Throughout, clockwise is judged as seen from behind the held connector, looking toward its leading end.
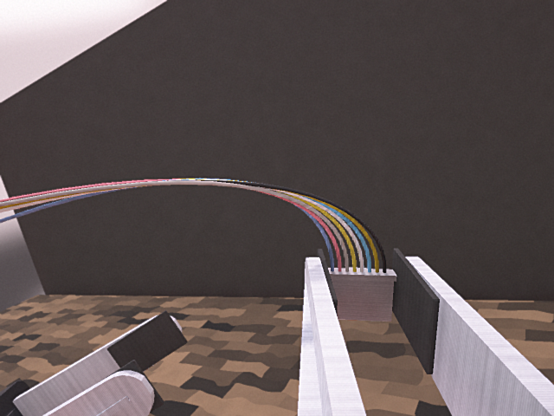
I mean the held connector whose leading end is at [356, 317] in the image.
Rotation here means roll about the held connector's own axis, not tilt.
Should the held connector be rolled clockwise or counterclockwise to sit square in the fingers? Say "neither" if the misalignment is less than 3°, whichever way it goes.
Counterclockwise

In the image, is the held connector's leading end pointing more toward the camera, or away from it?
Away
